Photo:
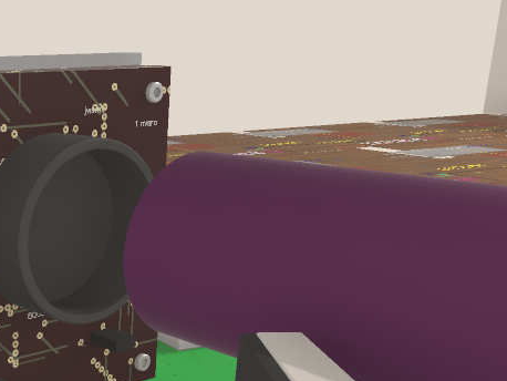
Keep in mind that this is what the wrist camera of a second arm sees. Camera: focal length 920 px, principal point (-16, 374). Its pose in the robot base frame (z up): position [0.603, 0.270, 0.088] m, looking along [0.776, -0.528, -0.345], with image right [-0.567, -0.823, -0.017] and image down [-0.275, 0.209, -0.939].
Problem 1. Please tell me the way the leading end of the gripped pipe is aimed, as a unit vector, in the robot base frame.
[1.00, 0.00, 0.00]

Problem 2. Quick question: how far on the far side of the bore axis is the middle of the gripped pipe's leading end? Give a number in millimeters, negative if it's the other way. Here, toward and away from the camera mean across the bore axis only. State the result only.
-1

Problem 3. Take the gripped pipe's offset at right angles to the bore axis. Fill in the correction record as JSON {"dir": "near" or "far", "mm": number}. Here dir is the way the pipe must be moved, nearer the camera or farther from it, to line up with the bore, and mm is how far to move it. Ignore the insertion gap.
{"dir": "far", "mm": 1}

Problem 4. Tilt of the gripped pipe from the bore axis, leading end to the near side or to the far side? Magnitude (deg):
0°

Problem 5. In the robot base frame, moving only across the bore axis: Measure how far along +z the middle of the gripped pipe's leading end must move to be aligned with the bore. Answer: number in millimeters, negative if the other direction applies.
-2

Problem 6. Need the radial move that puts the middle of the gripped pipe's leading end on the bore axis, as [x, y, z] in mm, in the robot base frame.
[0.0, 0.0, -2.2]

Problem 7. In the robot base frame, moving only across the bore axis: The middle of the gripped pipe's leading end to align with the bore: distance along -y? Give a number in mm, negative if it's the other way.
0

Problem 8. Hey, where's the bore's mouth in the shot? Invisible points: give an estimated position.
(94, 234)

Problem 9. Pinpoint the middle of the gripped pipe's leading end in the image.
(191, 245)

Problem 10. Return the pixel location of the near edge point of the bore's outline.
(30, 219)

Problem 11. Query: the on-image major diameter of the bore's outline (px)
169 px

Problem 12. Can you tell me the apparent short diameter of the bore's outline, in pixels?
123 px

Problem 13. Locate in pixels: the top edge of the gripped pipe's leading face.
(216, 153)

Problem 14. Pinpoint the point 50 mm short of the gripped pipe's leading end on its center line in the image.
(454, 304)

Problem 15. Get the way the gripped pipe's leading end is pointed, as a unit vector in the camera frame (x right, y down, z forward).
[-0.57, -0.28, 0.78]

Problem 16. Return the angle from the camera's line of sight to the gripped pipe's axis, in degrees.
48°

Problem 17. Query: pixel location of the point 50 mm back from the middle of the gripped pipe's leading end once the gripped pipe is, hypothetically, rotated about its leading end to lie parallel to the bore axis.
(454, 304)

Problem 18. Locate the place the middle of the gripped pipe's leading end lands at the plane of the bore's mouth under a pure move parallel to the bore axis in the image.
(94, 223)
